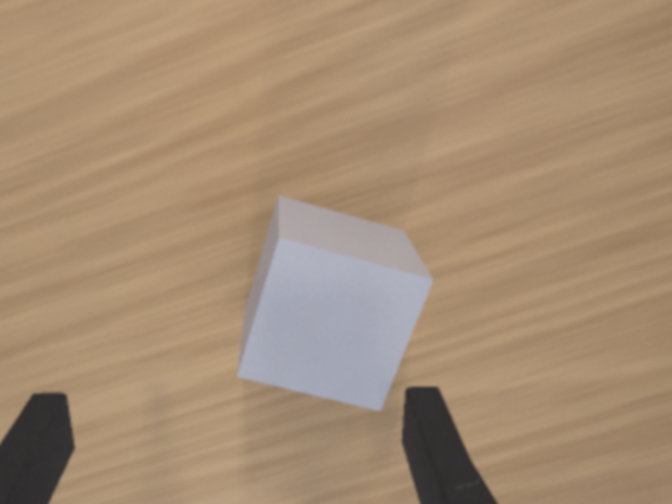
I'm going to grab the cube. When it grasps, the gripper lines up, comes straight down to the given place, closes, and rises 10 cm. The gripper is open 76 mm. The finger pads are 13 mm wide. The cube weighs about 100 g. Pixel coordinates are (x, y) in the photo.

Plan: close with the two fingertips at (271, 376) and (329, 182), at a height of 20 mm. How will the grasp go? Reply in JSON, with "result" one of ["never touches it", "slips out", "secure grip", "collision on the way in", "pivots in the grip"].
{"result": "secure grip"}
